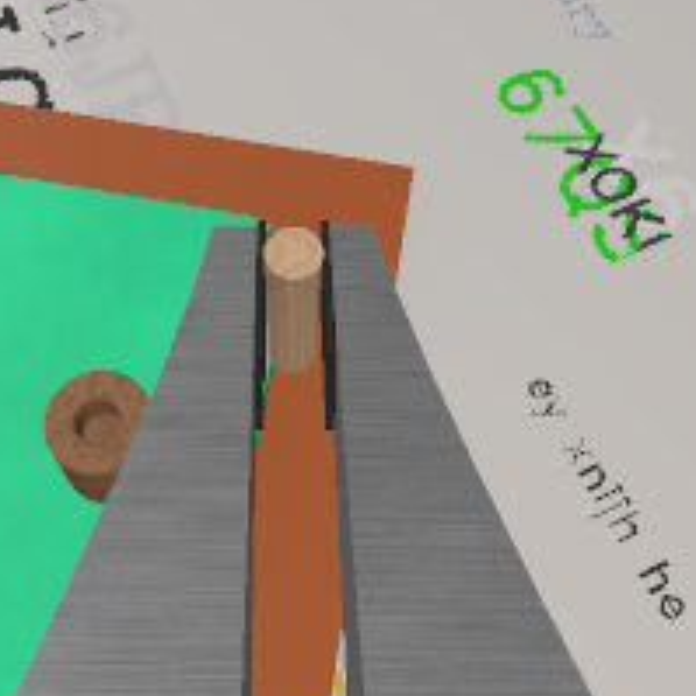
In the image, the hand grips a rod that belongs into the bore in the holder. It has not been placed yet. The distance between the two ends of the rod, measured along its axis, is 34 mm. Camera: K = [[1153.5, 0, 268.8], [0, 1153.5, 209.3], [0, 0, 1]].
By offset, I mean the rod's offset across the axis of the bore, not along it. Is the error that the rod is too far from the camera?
No
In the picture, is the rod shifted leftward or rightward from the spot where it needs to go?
It's shifted rightward.
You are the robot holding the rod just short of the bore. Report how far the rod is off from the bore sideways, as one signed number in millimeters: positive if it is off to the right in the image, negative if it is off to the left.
+34 mm
